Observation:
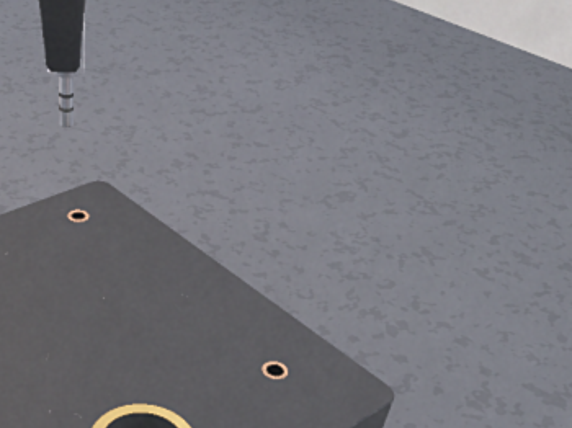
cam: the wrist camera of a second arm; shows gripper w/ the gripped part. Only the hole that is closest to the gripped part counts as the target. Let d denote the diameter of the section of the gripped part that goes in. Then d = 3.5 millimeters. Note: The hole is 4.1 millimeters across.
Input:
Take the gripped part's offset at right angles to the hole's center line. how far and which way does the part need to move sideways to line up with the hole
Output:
3.2 mm right

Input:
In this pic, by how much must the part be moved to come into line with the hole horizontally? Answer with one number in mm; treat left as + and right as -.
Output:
-3.2 mm

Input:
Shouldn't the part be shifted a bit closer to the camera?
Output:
No

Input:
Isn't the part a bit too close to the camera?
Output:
Yes
